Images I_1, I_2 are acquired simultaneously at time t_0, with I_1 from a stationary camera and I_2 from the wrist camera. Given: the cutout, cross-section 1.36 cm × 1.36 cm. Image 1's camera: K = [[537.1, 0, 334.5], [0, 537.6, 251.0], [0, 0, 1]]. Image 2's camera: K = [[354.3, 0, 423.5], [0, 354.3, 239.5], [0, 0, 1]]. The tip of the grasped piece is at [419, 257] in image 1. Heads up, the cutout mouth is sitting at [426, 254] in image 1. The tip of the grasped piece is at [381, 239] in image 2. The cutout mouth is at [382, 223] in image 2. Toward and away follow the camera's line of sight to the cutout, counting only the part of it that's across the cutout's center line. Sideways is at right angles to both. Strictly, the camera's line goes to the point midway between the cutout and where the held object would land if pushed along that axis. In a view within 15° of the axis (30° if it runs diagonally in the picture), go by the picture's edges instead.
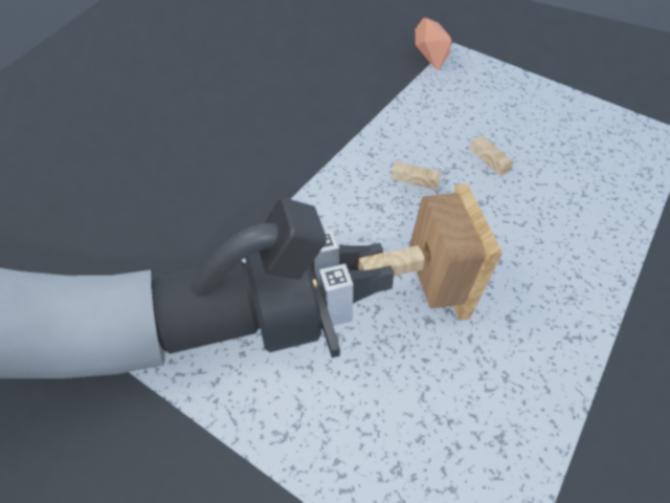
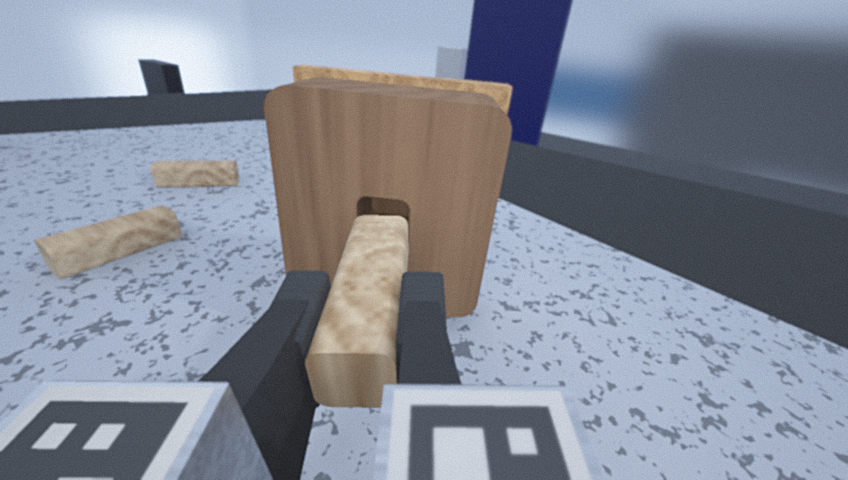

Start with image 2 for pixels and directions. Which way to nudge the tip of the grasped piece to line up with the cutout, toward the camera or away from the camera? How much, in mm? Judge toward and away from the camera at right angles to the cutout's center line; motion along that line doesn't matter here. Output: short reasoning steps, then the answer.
Image 2: tip at [381, 239], cutout at [382, 223]
Image 1: tip at [419, 257], cutout at [426, 254]
Let g be the gap along the axis, d the offset away from image 2's camera, and s the offset to the right in image 2
s ≈ 1.3 mm
In image 2 it looks 3.7 mm out along the axis: 0.47 g + 0.88 d - 0.01 s = 3.7
In image 1 it looks 4.8 mm out along the axis: 0.94 g + 0.32 d - 0.11 s = 4.8
Solving: g = 4.7 mm, d = 1.7 mm
Answer: 1.7 mm toward

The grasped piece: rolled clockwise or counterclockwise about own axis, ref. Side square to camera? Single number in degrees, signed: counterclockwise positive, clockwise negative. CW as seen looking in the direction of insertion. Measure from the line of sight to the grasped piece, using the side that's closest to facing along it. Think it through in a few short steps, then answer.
Across its tip, its midline runs from [355, 238] to [408, 239]
Square to the camera, that would run from [355, 233] to [407, 244]
So it's rolled about 13° counterclockwise
Answer: 13

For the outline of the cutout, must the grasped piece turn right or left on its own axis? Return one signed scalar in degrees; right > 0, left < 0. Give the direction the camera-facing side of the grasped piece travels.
4

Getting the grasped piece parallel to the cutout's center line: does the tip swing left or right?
right

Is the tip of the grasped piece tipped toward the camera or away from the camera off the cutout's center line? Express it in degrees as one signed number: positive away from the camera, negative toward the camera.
-2

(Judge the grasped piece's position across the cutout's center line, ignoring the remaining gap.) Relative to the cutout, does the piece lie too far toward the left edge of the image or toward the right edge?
It lies too far toward the right edge.

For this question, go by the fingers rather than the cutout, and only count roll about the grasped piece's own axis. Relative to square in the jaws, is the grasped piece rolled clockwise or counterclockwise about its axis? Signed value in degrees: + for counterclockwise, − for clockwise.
0
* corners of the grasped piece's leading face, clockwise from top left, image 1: [417, 244], [424, 258], [422, 271], [415, 257]
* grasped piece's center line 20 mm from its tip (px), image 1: [391, 263]
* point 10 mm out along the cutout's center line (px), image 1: [412, 255]
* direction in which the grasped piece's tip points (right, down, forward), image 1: [0.96, -0.21, 0.17]
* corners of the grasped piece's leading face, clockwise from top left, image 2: [352, 215], [407, 216], [408, 260], [357, 260]
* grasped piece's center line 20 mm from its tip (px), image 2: [371, 291]
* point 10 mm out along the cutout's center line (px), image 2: [374, 242]
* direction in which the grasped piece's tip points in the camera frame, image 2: [0.01, -0.54, 0.84]
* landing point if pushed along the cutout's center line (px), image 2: [384, 230]
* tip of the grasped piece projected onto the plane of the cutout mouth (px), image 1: [426, 256]

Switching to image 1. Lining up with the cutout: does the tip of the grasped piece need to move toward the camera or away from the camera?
toward

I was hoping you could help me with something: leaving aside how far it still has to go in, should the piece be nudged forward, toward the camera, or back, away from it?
forward
